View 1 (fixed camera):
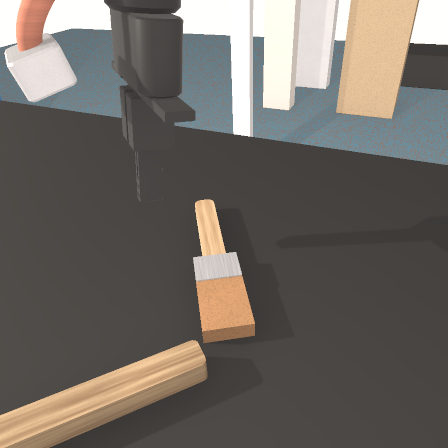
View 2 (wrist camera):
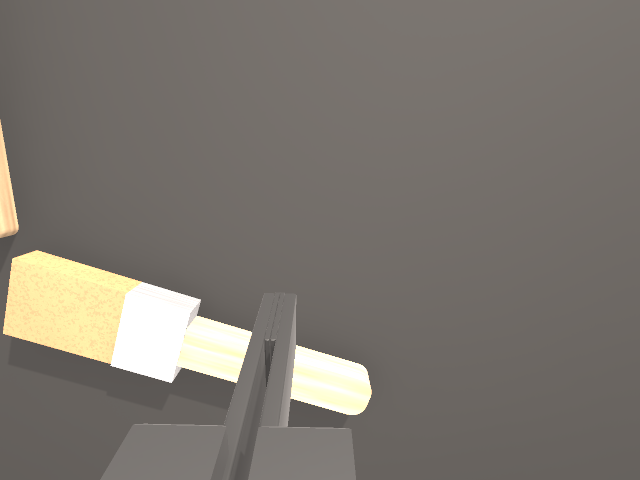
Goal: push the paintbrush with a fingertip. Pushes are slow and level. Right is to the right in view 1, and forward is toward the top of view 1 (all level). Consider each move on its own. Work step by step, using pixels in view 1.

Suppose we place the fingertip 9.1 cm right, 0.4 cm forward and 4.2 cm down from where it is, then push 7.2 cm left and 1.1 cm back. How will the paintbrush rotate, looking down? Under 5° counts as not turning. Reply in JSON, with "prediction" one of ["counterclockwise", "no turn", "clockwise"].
Center of mass: (215, 263)
Path: (264, 234) to (178, 244)
Looking along the push, its line passes 2.7 cm right of the center of mass.
Pushing on the right turns it counterclockwise.
Answer: {"prediction": "counterclockwise"}

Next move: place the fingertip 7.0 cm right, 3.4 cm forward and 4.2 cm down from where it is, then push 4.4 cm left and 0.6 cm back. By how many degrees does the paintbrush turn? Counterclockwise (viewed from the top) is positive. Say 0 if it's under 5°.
Center of mass: (215, 263)
Path: (238, 215) to (190, 220)
Looking along the push, its line passes 6.1 cm right of the center of mass.
Pushing on the right turns it counterclockwise.
Answer: 19
